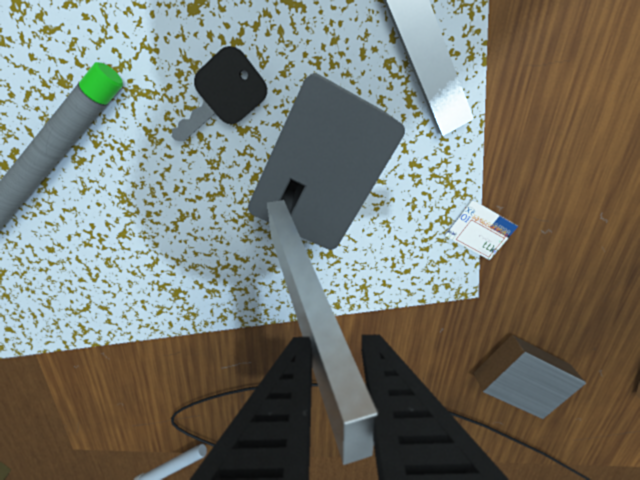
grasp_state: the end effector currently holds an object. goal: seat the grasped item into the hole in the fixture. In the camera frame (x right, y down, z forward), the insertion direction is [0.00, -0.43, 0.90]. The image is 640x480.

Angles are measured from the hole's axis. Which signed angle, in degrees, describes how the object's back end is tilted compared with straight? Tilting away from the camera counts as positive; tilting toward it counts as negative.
+3°

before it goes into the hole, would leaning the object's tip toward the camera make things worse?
yes

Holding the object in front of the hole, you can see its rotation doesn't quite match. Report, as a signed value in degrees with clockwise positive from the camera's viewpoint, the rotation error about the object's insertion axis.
-30 degrees

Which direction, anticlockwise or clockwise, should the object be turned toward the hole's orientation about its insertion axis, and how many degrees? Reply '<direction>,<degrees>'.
clockwise,30

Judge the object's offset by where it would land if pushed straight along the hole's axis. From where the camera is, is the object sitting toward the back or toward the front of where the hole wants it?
back

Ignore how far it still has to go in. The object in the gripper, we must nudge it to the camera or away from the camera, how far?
To the camera, 3.8 mm.

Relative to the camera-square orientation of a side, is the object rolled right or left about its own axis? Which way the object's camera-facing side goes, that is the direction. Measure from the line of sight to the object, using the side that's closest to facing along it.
right

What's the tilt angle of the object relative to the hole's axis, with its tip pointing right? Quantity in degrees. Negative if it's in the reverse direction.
-18

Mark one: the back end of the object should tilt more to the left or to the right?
left

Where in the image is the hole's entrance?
[289, 199]

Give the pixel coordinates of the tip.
[277, 218]

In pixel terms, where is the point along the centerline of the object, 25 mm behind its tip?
[290, 255]

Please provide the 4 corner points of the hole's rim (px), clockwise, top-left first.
[290, 179], [305, 186], [289, 217], [274, 211]

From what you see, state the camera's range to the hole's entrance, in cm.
15.3 cm

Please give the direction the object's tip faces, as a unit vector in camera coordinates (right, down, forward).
[-0.27, -0.53, 0.80]

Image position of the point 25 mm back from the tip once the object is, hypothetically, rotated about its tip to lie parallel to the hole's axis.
[268, 248]

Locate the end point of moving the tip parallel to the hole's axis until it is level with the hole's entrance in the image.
[281, 205]
